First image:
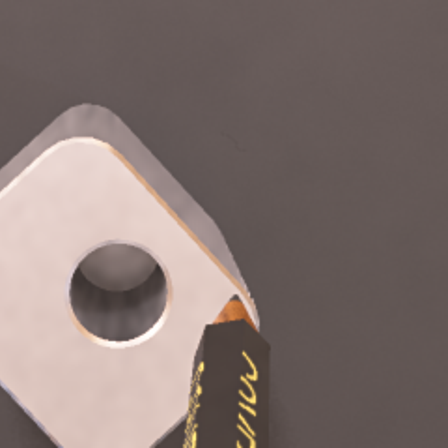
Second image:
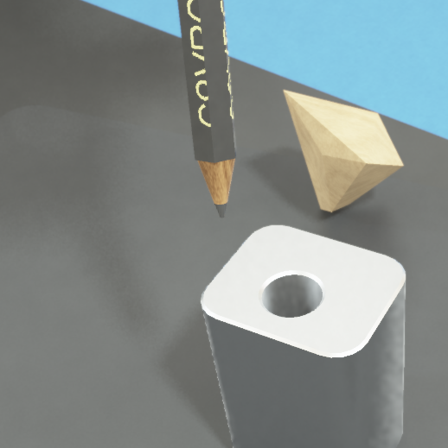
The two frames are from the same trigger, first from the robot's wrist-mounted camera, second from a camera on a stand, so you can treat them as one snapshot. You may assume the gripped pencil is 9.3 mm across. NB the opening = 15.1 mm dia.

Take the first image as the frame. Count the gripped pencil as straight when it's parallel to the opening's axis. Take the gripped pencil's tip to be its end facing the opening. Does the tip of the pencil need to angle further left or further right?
Further left
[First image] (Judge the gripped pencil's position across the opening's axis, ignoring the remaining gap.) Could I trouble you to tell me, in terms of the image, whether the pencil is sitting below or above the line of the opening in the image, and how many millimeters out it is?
Above, 7 mm
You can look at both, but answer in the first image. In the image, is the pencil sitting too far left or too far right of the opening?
Right
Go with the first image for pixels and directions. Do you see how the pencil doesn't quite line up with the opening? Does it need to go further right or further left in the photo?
It needs to go further left.
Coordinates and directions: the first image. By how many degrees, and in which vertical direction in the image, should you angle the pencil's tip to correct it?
16° down
